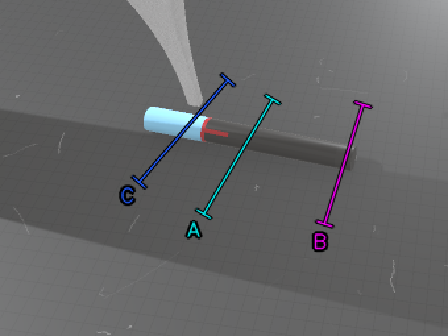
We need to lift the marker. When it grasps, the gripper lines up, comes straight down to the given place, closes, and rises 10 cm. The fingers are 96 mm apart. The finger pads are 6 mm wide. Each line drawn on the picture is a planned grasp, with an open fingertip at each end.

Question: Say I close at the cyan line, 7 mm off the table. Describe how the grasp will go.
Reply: It's held firmly, and lifts cleanly.
